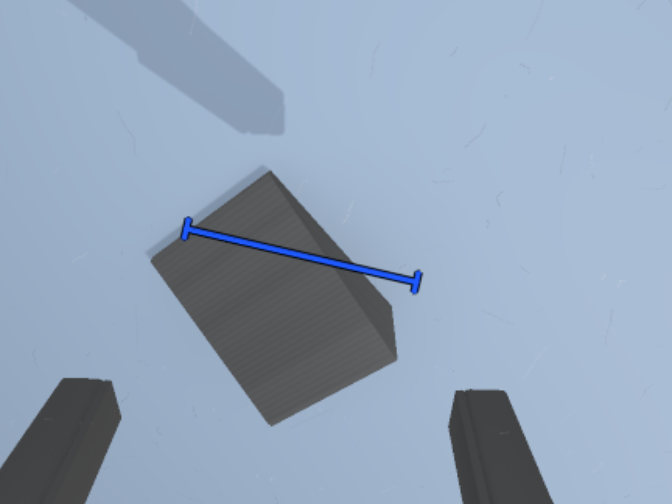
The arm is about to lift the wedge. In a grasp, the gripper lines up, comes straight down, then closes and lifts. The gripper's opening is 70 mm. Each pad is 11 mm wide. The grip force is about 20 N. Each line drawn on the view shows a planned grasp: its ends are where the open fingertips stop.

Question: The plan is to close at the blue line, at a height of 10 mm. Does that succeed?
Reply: No
